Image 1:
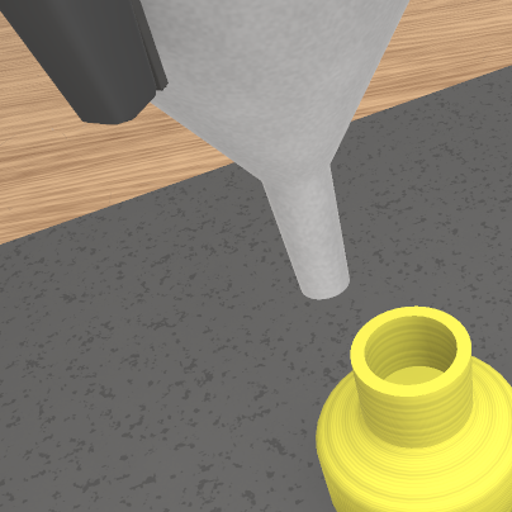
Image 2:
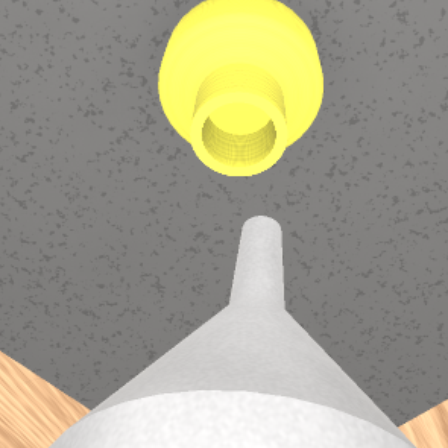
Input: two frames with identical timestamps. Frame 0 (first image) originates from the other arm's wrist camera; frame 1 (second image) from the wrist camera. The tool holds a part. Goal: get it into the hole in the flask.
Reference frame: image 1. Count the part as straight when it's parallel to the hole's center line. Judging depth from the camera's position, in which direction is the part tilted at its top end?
Away from the camera's position

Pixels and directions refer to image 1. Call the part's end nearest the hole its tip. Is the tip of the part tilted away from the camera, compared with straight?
No

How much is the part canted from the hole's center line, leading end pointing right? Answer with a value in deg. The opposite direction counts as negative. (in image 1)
2

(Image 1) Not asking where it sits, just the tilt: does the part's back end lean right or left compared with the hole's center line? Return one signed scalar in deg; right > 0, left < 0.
-2
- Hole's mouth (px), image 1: (410, 348)
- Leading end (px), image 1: (325, 283)
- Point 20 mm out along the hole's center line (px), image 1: (401, 273)
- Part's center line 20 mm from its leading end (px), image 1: (298, 184)
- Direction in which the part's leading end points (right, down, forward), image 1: [0.13, 0.73, 0.67]
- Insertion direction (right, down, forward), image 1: [0.09, 0.68, 0.73]
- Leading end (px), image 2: (261, 230)
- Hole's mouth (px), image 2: (238, 135)
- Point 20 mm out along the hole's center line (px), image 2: (236, 183)
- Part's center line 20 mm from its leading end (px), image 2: (257, 303)
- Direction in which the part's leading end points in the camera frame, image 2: [0.08, -0.47, 0.88]
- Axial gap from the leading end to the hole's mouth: 20 mm
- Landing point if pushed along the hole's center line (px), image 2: (260, 177)
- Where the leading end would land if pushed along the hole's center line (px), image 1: (342, 360)

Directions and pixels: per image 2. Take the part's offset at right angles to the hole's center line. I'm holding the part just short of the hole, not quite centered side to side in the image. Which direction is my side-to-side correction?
Leftward.

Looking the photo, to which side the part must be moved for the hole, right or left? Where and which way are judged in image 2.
Left
